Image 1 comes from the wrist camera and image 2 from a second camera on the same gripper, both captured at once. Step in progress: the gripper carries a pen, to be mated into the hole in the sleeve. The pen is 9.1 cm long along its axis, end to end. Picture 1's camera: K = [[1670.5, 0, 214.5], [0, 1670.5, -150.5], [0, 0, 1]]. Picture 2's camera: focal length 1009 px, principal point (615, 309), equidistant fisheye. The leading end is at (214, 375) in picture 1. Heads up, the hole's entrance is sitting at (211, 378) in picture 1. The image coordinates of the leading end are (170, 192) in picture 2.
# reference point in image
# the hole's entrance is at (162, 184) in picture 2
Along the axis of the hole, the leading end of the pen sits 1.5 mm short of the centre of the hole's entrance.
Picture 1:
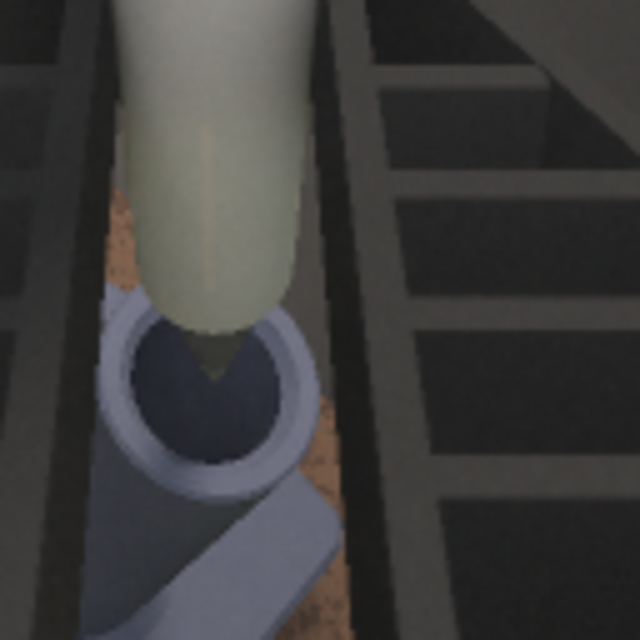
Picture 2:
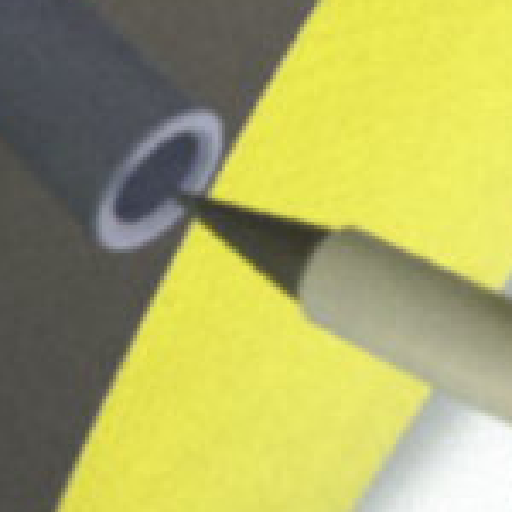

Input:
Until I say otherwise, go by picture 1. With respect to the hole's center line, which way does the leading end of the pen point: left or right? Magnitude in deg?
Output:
19 degrees right

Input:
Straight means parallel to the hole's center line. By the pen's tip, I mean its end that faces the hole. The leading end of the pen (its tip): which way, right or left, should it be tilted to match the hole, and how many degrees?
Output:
Left, 19°
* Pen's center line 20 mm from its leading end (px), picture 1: (214, 263)
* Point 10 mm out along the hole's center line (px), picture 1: (258, 325)
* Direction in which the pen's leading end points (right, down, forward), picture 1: [0.00, 0.60, 0.80]
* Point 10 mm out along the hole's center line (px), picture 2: (229, 246)
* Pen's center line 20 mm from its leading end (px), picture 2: (324, 270)
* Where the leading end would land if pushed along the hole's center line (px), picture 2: (160, 183)
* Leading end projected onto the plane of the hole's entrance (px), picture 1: (208, 383)

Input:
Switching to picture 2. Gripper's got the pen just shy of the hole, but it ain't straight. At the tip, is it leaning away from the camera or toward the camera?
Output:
Away

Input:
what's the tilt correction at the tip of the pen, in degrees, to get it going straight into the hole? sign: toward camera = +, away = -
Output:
+14°
